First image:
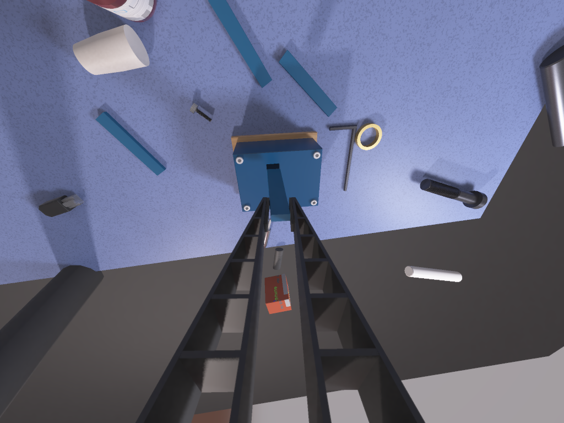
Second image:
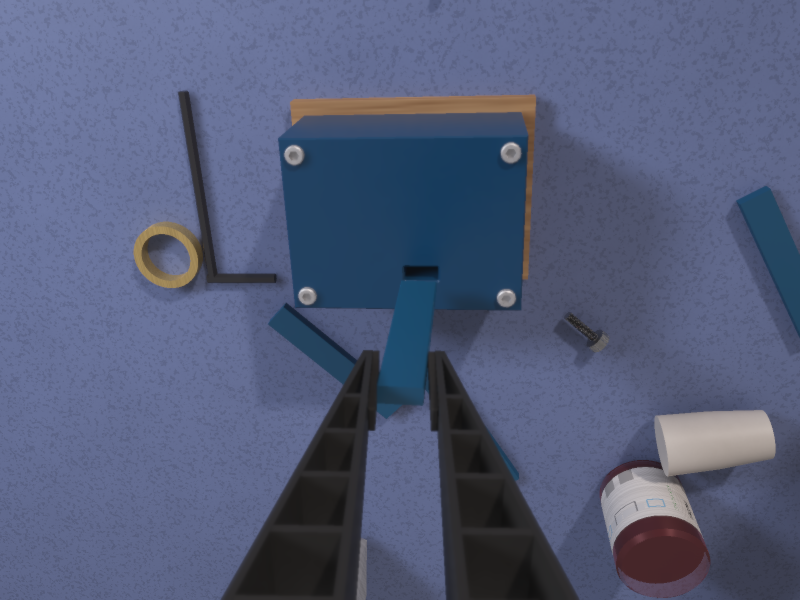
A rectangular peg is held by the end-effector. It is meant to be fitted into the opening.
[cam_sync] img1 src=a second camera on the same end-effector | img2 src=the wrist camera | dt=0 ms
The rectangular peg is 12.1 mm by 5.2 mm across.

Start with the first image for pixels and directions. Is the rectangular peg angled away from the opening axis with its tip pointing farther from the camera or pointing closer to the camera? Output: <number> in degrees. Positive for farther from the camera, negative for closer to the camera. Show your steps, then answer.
Tip at [273, 171]
50 mm back along its center line: [278, 200]
If it were straight, that would be at [278, 199]
The difference has a component of 1.0 px farther from the camera
At about 1.24 px/mm, that's 1.0 / 1.24 = 0.8 mm
Its rear end leans asin(0.8 / 50) = 1° that way, so its tip points closer to the camera
Answer: -1
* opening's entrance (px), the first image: [272, 166]
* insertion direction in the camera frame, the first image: [-0.10, -0.55, 0.83]
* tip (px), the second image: [418, 287]
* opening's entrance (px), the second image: [421, 274]
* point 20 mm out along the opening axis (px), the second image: [417, 297]
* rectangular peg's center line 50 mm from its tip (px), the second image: [406, 357]
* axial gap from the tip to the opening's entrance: 12.5 mm
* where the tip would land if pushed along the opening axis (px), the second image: [421, 274]
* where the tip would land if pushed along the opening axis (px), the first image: [272, 166]
